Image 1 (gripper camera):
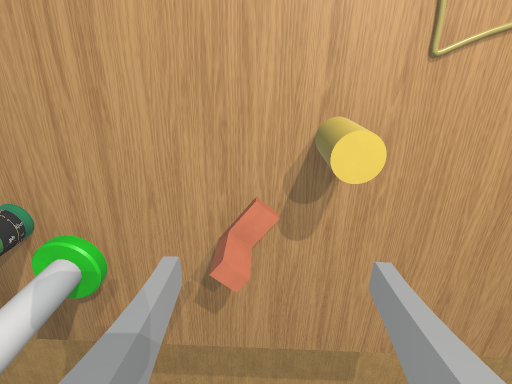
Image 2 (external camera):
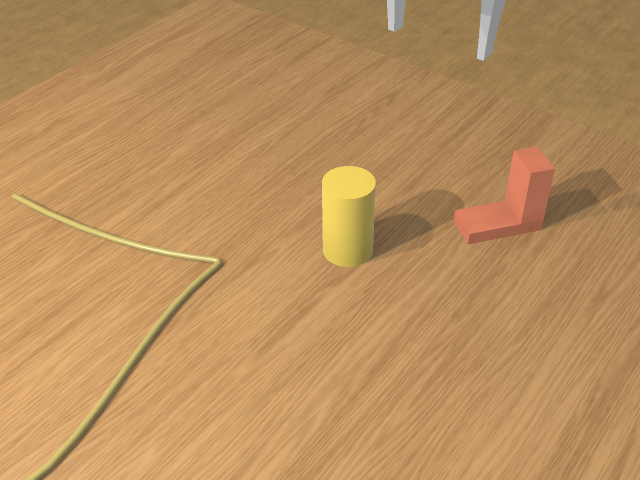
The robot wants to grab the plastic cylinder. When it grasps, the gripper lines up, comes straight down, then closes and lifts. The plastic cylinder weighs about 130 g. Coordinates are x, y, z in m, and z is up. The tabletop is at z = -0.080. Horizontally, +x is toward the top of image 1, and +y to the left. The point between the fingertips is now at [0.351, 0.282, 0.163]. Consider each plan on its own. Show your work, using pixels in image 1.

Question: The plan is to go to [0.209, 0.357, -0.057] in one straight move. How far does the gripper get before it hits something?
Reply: Path of the gripper's tip: [275, 272] to [204, 253]
Height above the table: 0.243 m to 0.023 m
After 0.232 m, a finger hits the stepped block at [237, 270].
Answer: About 0.232 m

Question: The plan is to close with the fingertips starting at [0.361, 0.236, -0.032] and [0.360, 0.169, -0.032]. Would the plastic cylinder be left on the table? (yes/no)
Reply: Open fingertips: [316, 134] and [387, 136]
Their height above the table: 0.048 m
Way in: clear.
The fingers overlap it by 0.033 m from their tips.
Width at the pads: 0.045 m
Once gripped, the pads press on it about 10° from head-on.
Weight: about 130 g
Center of mass: [346, 147], 0.014 m horizontally from the middle of where it's gripped
The pads can hold that.
Answer: no

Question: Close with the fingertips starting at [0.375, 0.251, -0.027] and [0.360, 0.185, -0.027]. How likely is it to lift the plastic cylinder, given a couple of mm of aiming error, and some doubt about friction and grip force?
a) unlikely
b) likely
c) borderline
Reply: Open fingertips: [302, 120] and [372, 136]
Their height above the table: 0.053 m
Way in: a finger hits the plastic cylinder at [385, 147].
Answer: a
